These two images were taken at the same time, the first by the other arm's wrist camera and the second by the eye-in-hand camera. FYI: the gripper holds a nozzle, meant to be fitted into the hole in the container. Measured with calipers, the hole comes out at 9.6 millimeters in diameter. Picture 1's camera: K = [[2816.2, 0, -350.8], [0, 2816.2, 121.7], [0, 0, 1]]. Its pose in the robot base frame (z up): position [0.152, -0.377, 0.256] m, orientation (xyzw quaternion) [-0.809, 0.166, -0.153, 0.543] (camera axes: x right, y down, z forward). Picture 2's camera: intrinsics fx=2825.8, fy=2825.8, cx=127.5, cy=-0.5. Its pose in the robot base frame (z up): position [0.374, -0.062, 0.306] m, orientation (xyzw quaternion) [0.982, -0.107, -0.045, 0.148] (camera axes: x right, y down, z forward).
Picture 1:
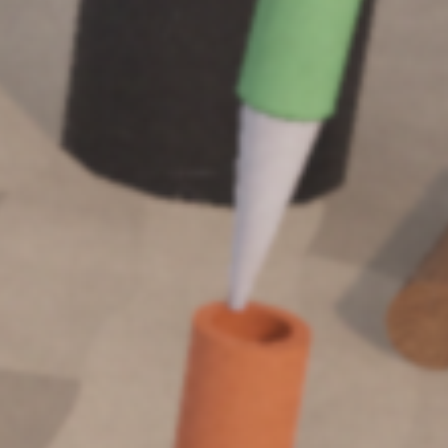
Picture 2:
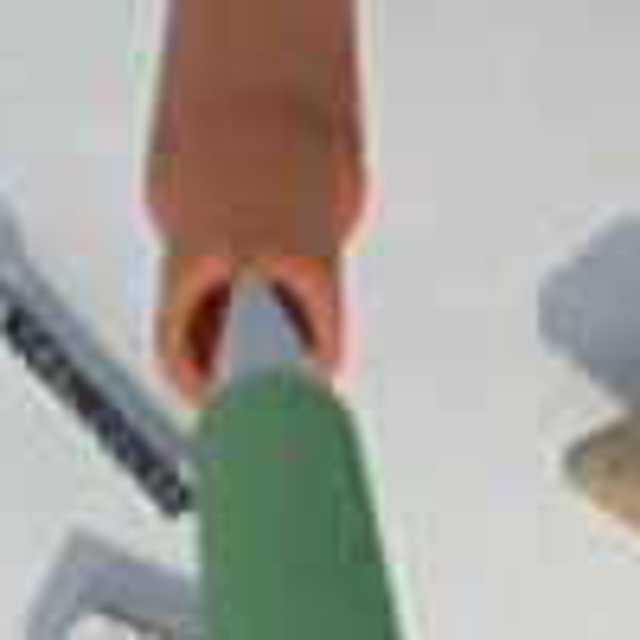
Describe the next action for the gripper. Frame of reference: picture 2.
Swing the nozzle's tail end 4° left, pivoting on its tip. Move the nozzle 4.7 mm to the far side. Then slide it straight in.
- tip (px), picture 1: (235, 306)
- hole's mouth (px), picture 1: (252, 325)
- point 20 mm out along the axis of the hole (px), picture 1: (277, 167)
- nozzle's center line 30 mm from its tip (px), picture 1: (292, 70)
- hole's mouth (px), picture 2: (249, 336)
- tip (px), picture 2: (248, 277)
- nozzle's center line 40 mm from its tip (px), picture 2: (290, 556)
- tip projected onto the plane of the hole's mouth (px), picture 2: (248, 276)
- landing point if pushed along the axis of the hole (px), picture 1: (235, 308)
